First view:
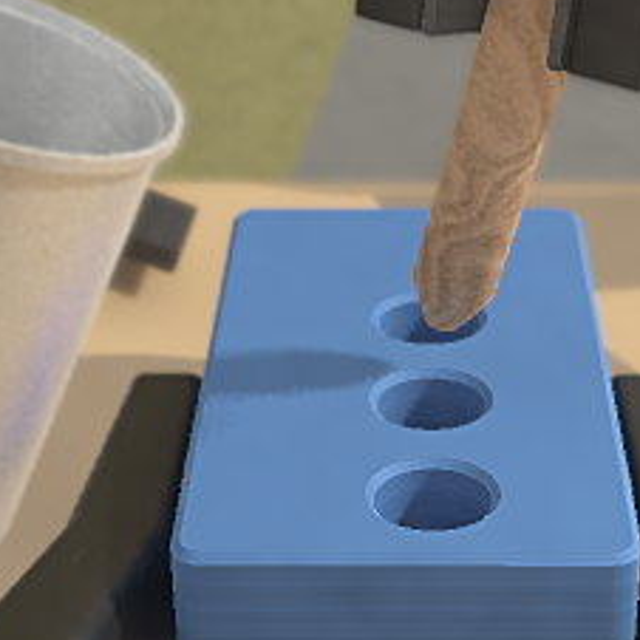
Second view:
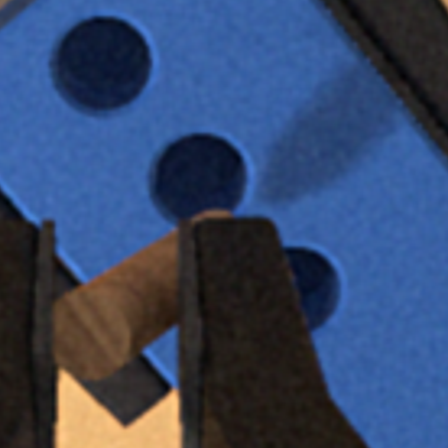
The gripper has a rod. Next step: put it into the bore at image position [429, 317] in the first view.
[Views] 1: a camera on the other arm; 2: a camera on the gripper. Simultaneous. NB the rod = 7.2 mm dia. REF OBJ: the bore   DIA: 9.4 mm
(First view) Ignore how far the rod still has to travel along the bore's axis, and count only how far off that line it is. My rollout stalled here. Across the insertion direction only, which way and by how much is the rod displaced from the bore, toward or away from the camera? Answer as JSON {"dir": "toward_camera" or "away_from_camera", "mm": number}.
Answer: {"dir": "toward_camera", "mm": 10}

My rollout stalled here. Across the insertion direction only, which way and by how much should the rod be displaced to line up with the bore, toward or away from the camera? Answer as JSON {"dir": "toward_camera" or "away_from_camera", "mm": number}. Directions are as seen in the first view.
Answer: {"dir": "away_from_camera", "mm": 10}

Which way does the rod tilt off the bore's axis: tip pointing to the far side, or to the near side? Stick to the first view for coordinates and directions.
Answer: far side

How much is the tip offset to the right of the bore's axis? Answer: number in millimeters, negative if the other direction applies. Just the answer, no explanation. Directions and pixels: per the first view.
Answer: 1

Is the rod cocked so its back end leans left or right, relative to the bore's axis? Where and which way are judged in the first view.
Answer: right
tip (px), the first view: [442, 319]
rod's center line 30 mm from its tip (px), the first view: [530, 31]
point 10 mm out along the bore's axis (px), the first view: [430, 218]
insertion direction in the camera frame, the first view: [0.00, 0.86, 0.51]
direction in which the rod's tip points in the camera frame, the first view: [-0.21, 0.69, 0.69]
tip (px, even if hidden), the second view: [229, 239]
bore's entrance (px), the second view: [295, 292]
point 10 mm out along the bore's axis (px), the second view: [304, 320]
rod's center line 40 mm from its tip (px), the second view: [98, 328]
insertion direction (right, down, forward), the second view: [-0.02, -0.29, 0.96]
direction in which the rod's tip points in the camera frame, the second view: [0.30, -0.22, 0.93]
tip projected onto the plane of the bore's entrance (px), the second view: [226, 227]
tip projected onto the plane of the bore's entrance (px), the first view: [442, 367]

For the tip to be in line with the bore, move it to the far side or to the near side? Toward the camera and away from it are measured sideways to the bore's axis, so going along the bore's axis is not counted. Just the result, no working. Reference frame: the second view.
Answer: far side

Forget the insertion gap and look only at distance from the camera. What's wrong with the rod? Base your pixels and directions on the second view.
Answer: Too close to the camera.
